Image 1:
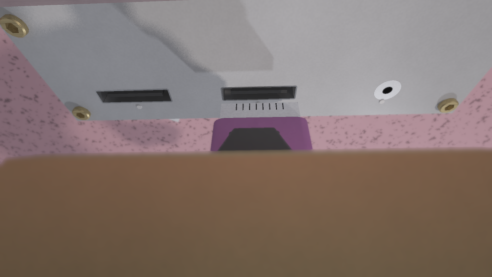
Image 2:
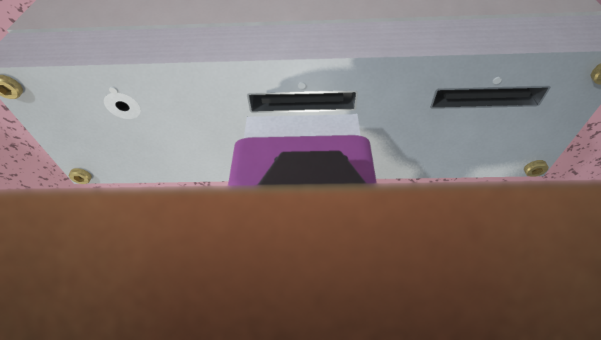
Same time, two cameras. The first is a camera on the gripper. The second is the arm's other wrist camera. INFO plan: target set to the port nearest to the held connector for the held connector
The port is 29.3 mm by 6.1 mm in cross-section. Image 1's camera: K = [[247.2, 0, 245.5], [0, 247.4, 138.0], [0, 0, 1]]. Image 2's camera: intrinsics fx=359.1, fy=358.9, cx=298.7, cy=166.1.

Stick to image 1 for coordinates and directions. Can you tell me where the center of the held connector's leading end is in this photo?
[259, 107]

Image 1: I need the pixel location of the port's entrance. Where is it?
[258, 93]

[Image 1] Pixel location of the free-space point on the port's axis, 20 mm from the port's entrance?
[260, 130]

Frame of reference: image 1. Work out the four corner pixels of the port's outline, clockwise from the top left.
[221, 88], [296, 86], [294, 98], [223, 99]

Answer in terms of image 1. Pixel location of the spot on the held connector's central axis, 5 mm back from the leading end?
[259, 117]

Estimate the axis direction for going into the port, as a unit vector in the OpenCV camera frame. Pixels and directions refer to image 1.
[0.01, -0.77, 0.63]

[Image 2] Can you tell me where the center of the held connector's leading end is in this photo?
[302, 122]

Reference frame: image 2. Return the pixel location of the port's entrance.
[302, 102]

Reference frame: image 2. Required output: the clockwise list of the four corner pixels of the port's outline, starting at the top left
[248, 94], [356, 92], [354, 109], [251, 111]

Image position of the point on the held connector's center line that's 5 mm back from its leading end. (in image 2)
[302, 135]

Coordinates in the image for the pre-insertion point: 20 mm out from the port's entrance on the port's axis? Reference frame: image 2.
[302, 156]

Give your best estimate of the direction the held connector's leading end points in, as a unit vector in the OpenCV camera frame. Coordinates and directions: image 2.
[0.00, -0.77, 0.64]

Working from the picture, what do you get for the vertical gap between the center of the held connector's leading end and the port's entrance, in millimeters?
8 mm

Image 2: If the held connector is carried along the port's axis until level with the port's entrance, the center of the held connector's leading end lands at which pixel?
[302, 101]

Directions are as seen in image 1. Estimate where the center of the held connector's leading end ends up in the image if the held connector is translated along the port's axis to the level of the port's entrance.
[258, 93]

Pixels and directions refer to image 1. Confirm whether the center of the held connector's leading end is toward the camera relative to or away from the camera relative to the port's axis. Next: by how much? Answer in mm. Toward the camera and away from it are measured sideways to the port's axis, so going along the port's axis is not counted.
0 mm
